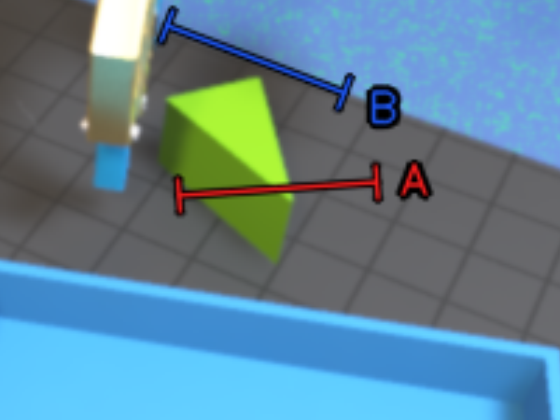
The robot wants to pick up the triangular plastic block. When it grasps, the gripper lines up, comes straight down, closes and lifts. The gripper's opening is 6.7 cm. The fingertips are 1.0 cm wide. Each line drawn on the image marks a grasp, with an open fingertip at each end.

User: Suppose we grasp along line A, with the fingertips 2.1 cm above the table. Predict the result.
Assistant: It's held firmly, and lifts cleanly.
